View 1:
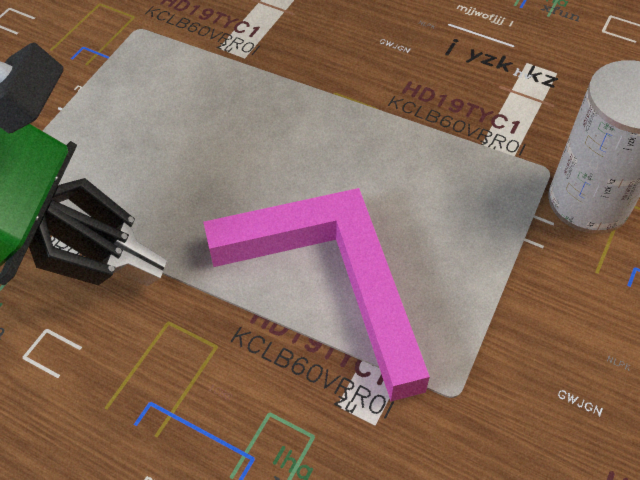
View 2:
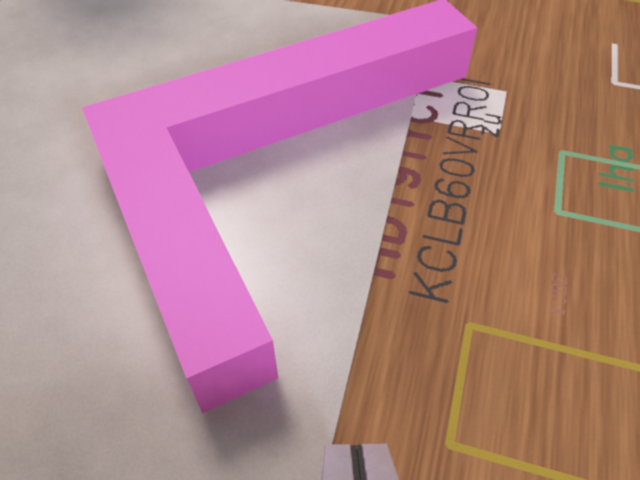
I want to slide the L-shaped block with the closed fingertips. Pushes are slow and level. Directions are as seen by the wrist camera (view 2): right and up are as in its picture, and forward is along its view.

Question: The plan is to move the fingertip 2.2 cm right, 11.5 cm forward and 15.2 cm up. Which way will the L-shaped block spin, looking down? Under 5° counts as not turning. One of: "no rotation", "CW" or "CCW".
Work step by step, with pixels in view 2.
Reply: The push goes from (356, 479) to (388, 43).
In view 2, it goes mostly up.
The center of mass is at (257, 143). Projected to the push's height, it's at (257, 138).
The push's line passes right of the center of mass.
Pushing up, right of the center of mass, turns it counterclockwise.
Answer: CCW
